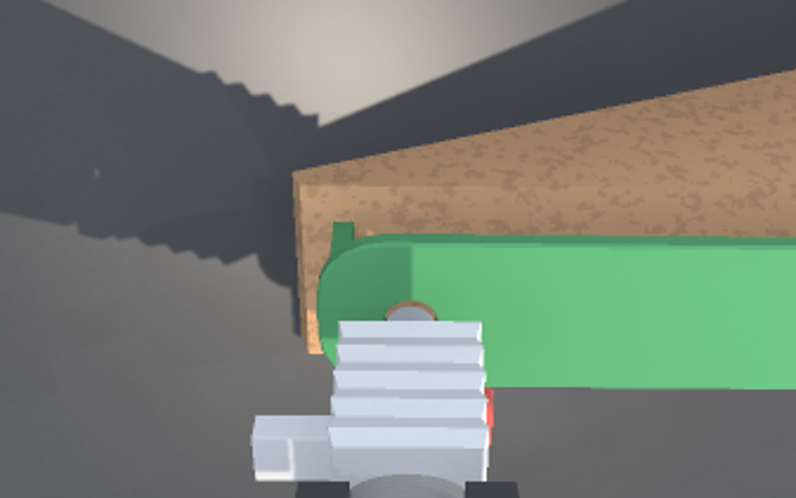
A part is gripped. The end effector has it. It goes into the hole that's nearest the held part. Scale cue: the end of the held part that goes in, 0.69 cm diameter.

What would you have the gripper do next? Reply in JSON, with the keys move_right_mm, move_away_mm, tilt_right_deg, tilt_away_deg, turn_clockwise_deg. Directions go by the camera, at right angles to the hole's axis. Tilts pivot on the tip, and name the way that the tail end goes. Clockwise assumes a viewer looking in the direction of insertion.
{"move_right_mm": 0.0, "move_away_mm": -0.2, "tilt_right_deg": 0, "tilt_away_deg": 0, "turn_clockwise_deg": 0}

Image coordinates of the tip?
(410, 324)

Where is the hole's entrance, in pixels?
(410, 322)

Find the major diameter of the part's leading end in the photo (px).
48

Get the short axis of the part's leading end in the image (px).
37

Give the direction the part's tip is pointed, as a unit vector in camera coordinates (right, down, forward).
[0.00, -0.51, 0.86]

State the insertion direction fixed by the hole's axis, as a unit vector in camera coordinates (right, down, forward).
[0.00, -0.51, 0.86]

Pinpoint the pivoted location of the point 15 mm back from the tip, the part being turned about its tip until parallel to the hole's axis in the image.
(409, 398)

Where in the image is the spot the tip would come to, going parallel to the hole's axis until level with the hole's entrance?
(410, 323)
